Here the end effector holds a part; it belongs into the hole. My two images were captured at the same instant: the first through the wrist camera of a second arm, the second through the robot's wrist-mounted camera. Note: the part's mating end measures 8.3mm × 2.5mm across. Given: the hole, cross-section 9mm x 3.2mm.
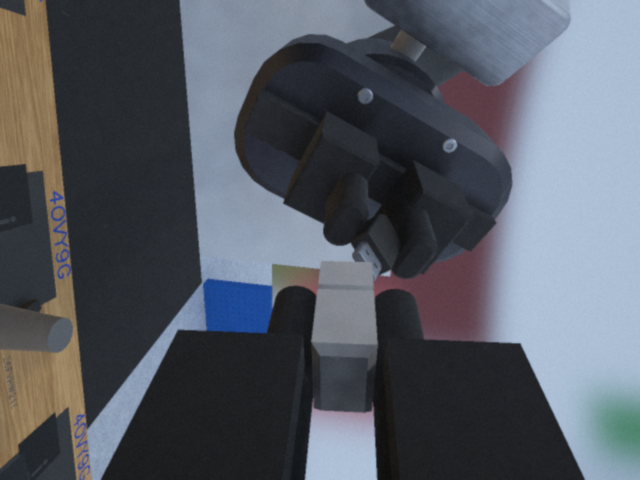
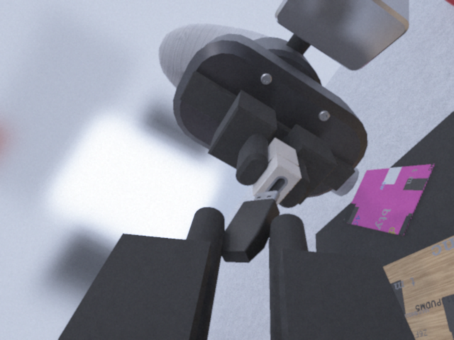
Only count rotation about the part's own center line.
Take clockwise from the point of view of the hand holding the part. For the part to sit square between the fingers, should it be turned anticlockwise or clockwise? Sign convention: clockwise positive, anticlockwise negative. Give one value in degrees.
25.1
